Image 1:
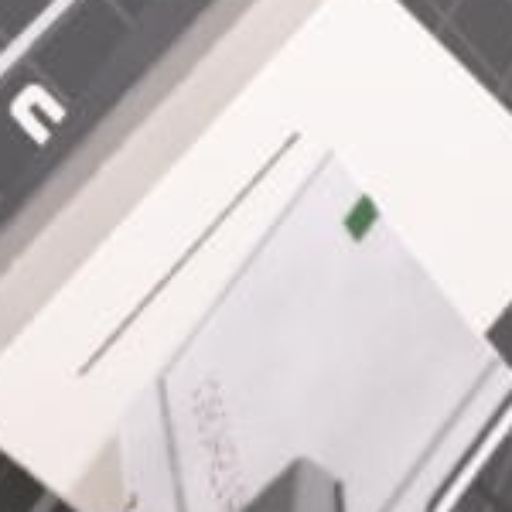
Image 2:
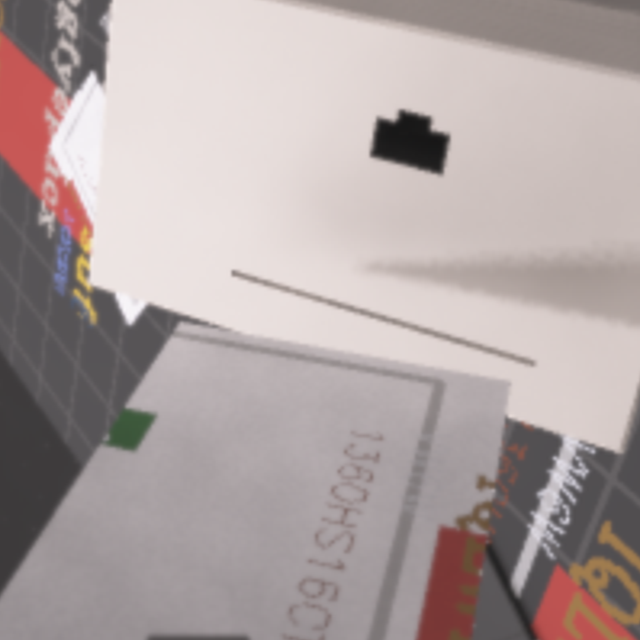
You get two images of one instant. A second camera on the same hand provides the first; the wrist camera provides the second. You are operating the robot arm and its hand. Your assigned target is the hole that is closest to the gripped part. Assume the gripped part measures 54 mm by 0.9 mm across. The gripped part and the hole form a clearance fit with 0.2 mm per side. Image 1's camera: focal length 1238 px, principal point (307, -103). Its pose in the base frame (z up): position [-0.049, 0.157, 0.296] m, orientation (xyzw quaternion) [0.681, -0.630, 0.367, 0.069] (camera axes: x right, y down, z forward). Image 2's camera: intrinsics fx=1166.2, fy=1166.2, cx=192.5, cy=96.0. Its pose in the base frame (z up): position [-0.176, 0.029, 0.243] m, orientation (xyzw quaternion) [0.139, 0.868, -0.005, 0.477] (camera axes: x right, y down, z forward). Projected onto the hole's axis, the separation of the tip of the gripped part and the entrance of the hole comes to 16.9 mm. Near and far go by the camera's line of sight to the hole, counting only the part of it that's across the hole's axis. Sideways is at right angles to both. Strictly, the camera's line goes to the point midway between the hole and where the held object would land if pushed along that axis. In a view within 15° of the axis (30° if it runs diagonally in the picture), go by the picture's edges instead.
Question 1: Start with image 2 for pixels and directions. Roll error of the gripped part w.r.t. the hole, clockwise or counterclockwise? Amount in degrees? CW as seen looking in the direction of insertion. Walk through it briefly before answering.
Across its tip, its midline runs from (188, 325) to (501, 381)
Matched to the hole, that would run from (189, 310) to (499, 396)
So it's rolled about 6° counterclockwise
Answer: 6° counterclockwise
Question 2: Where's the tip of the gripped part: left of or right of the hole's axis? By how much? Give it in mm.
2.8 mm left
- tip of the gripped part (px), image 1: (225, 282)
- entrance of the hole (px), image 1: (190, 253)
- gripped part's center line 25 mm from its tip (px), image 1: (249, 350)
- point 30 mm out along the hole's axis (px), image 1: (222, 318)
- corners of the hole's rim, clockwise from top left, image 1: (291, 136), (296, 140), (85, 374), (79, 370)
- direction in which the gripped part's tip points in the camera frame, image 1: [-0.19, -0.07, 0.98]
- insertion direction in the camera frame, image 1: [-0.25, -0.04, 0.97]
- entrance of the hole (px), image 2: (377, 316)
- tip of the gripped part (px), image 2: (338, 352)
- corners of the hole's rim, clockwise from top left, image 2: (238, 271), (529, 358), (527, 365), (237, 277)
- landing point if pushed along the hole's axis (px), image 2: (365, 303)
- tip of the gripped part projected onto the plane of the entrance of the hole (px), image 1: (207, 248)
